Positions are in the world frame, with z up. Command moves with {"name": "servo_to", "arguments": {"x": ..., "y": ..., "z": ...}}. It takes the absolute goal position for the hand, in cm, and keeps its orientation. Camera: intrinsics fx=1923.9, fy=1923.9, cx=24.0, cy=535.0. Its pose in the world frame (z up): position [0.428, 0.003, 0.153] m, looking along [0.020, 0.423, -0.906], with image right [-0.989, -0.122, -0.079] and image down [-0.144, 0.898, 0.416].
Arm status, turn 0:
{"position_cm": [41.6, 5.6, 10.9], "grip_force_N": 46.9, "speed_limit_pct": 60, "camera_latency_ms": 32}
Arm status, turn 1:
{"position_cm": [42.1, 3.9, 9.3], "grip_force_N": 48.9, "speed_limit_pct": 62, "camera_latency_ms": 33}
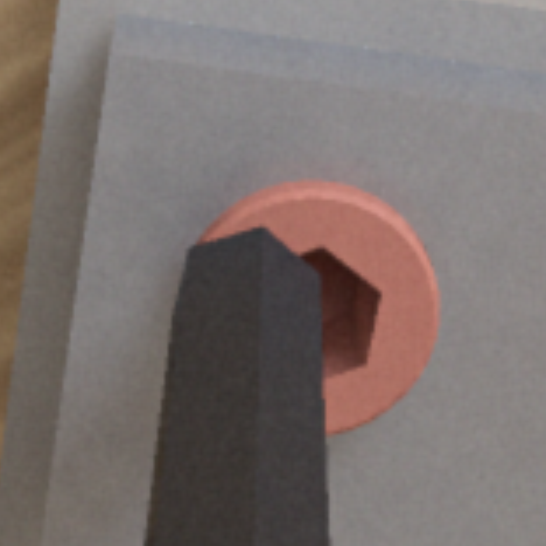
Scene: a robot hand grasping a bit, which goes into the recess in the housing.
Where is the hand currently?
[42.1, 3.9, 9.3]
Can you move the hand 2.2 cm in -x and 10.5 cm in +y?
{"name": "servo_to", "arguments": {"x": 39.9, "y": 14.4, "z": 9.3}}
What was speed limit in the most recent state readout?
62%
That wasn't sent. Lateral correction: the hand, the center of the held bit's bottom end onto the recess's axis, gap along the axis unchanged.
{"name": "servo_to", "arguments": {"x": 41.7, "y": 4.1, "z": 9.3}}
